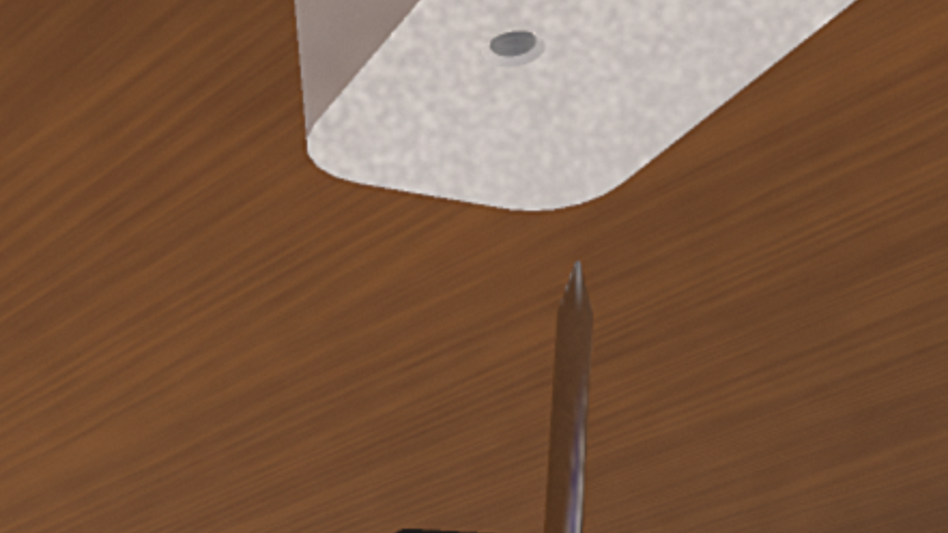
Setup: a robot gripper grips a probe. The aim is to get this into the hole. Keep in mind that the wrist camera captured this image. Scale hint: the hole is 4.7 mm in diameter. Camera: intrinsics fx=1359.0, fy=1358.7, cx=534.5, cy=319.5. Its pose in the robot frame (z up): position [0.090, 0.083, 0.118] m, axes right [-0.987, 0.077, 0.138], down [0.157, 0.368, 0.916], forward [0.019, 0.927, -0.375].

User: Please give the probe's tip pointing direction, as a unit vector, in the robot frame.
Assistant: [-0.20, -0.05, -0.98]

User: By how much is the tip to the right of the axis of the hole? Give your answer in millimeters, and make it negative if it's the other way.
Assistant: 3

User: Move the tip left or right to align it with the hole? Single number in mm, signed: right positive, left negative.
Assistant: -3

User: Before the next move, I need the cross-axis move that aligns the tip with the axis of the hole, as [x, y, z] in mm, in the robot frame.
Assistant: [2.7, -0.3, 0.0]

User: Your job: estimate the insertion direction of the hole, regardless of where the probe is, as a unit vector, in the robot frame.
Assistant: [0.00, 0.00, -1.00]

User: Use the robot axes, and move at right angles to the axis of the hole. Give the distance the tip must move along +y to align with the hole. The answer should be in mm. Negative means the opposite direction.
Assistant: 0

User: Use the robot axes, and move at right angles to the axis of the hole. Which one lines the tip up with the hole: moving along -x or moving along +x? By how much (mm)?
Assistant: 3 mm +x

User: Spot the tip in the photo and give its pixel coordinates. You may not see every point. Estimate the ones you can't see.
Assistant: [577, 262]

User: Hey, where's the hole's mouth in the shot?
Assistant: [514, 49]

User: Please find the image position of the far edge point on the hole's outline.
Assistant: [516, 62]

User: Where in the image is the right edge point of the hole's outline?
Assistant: [537, 45]

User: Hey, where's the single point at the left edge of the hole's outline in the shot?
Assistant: [490, 53]

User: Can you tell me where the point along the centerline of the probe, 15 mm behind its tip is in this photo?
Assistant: [569, 420]

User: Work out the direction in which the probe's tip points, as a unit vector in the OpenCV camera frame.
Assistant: [0.06, -0.95, 0.32]

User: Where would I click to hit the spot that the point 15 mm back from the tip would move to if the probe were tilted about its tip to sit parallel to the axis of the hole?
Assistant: [603, 416]

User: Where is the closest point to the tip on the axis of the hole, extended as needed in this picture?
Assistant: [548, 265]

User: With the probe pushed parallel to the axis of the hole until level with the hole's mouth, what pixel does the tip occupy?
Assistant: [541, 46]
